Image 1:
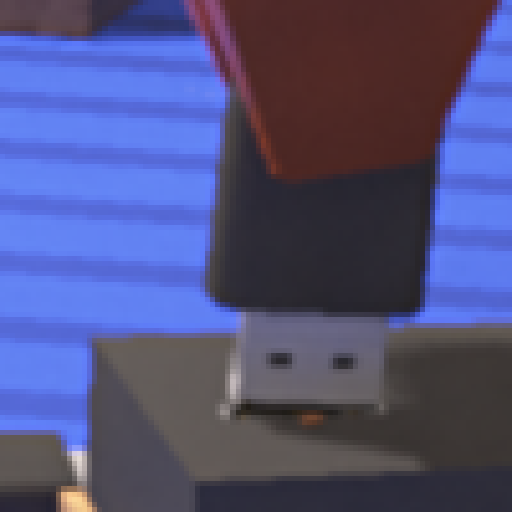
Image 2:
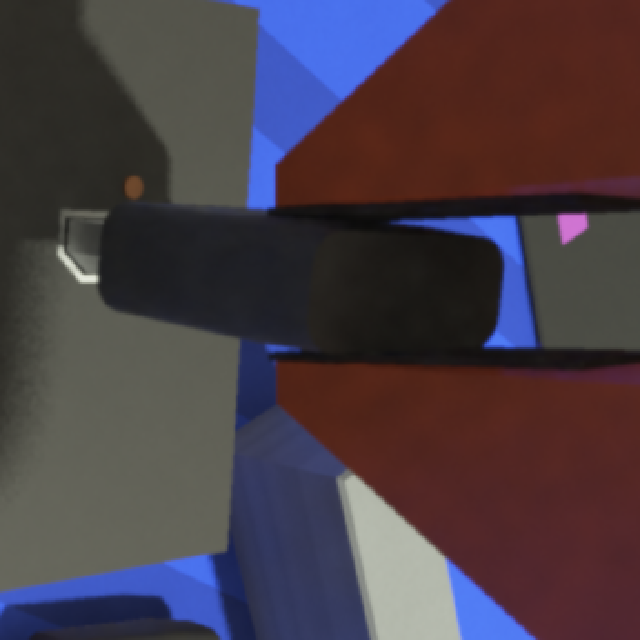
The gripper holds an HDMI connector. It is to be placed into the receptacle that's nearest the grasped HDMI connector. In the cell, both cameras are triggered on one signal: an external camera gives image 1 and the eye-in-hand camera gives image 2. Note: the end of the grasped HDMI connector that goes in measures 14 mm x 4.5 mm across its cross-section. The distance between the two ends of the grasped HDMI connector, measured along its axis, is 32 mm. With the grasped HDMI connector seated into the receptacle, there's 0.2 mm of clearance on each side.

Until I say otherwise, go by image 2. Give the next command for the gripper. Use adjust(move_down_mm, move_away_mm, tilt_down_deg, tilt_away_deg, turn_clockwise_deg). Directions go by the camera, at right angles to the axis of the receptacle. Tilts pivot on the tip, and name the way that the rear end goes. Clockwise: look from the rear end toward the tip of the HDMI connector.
adjust(0.0, 0.1, -2, 4, 0)
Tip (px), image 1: (301, 399)
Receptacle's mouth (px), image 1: (300, 406)
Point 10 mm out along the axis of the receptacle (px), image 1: (305, 304)
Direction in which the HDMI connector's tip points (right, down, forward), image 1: [-0.12, 0.99, 0.01]
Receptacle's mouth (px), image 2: (127, 247)
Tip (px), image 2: (132, 247)
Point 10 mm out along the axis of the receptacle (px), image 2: (208, 255)
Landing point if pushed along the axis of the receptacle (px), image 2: (127, 246)
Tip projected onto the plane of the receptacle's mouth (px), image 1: (301, 406)
